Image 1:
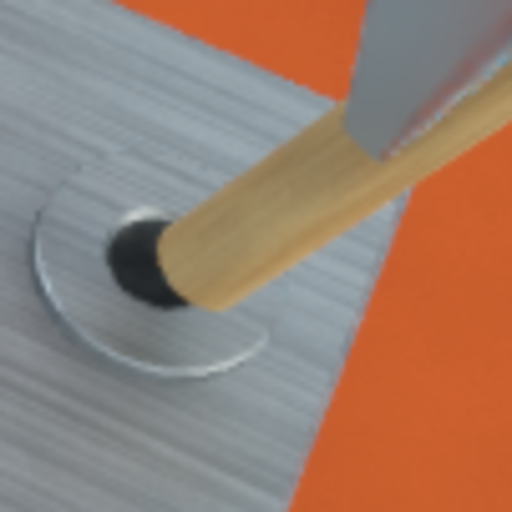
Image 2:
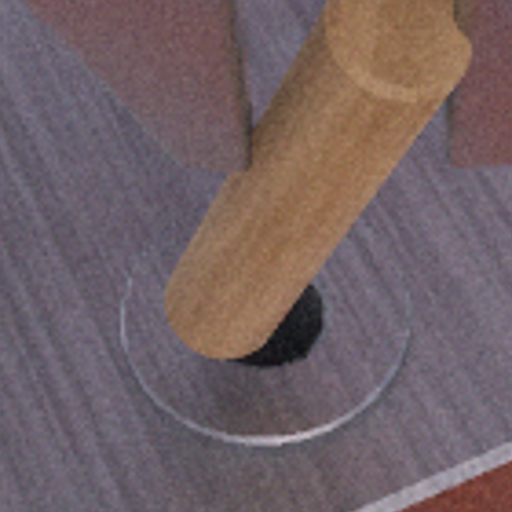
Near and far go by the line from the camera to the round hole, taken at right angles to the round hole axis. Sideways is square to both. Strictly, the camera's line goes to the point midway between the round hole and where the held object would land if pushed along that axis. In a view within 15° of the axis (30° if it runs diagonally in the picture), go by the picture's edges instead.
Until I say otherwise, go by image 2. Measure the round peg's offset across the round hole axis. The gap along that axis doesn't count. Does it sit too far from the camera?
No.

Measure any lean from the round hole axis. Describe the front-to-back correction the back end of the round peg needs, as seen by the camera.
Leaning away from the camera

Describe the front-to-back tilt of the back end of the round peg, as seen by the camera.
Leaning toward the camera

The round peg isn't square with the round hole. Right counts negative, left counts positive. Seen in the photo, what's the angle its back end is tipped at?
-15°

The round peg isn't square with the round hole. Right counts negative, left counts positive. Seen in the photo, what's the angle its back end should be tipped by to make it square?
15°

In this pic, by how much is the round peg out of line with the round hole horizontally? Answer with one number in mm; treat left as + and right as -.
+3.8 mm

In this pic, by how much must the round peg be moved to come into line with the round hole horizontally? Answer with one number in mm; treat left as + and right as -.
-3.8 mm
